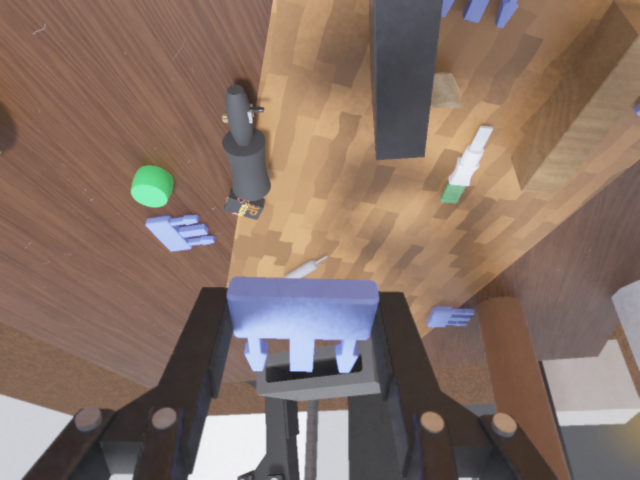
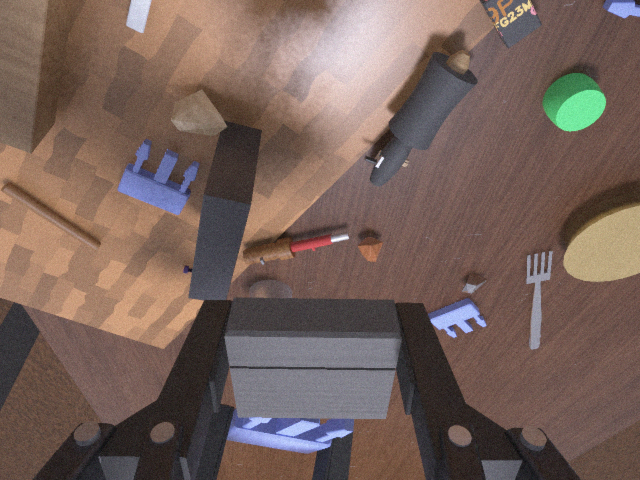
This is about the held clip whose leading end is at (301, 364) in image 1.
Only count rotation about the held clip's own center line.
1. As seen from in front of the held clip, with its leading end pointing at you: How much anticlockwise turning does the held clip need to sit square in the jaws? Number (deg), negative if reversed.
0
